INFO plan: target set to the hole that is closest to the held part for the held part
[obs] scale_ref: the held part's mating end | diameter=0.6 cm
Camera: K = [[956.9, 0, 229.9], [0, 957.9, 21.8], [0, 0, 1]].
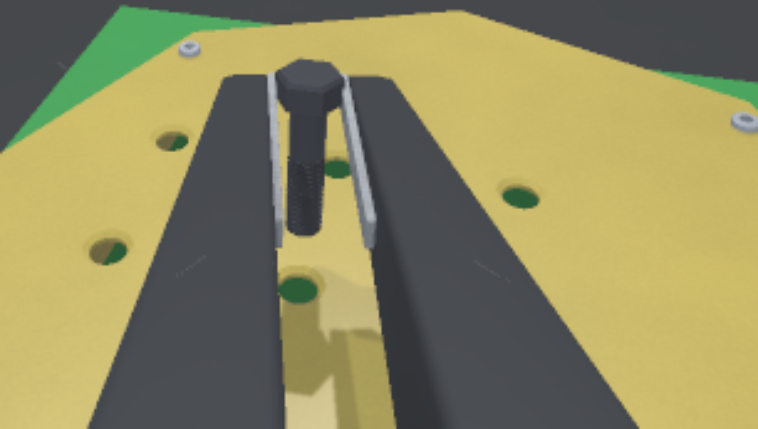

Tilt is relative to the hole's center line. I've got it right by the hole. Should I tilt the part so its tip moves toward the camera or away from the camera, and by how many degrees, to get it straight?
Tip away from the camera, 5°
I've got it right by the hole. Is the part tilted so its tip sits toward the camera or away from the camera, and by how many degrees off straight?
Tip toward the camera, 5°
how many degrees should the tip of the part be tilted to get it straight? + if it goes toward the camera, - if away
-5°
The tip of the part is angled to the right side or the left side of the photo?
It is angled to the left side.
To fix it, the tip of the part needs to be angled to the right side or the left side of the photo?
It needs to be angled to the right side.
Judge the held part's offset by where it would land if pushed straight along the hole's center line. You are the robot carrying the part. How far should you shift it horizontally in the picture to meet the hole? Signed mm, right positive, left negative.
-0.9 mm
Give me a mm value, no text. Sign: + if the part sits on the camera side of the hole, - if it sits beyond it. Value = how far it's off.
-4.2
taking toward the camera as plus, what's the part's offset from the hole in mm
-4.2 mm
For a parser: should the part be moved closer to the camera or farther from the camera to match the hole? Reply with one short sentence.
It should be moved closer to the camera.
